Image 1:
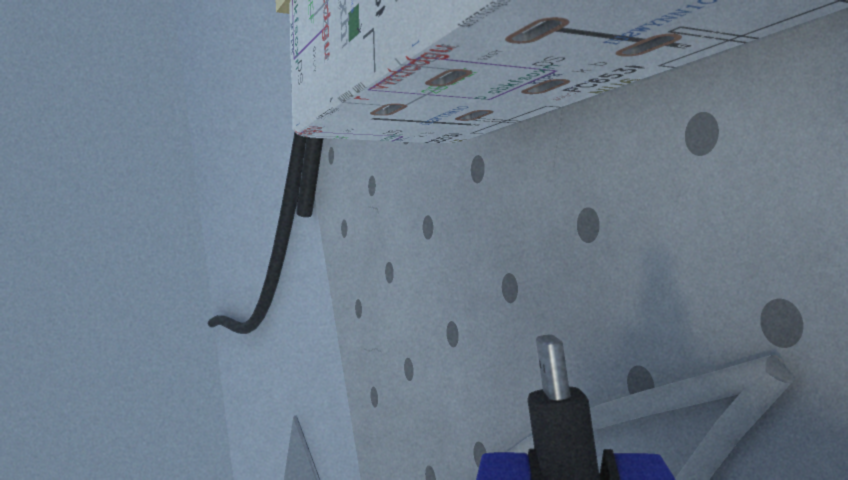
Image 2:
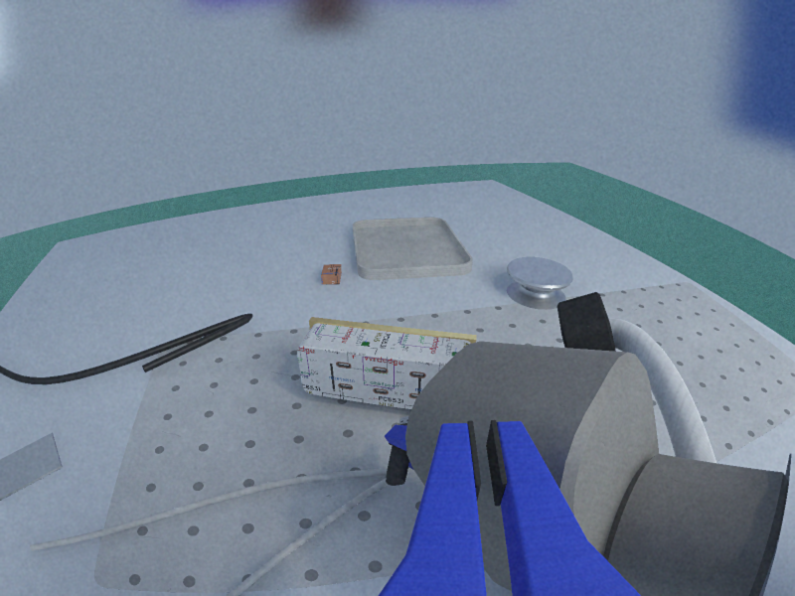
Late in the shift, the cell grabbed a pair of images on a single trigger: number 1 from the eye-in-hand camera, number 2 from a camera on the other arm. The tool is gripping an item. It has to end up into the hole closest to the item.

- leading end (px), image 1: (548, 338)
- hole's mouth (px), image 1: (536, 30)
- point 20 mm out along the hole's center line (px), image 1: (542, 189)
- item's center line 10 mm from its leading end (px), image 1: (559, 419)
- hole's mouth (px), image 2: (417, 374)
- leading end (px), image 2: (406, 417)
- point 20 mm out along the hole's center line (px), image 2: (412, 395)
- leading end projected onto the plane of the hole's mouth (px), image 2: (417, 374)
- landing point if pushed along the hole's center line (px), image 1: (536, 31)
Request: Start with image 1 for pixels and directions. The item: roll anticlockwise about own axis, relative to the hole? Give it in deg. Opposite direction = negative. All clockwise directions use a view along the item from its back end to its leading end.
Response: 27
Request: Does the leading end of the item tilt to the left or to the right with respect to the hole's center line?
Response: left
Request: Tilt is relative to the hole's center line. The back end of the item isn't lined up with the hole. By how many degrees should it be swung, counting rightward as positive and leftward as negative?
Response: -6°
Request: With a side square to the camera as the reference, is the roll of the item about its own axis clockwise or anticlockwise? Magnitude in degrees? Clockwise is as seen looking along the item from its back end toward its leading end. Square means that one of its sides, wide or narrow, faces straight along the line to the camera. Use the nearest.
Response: clockwise, 7 degrees
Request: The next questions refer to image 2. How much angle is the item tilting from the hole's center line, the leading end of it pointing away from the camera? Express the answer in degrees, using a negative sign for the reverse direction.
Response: -5
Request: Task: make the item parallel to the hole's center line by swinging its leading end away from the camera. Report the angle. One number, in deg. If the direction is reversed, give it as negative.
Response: 5
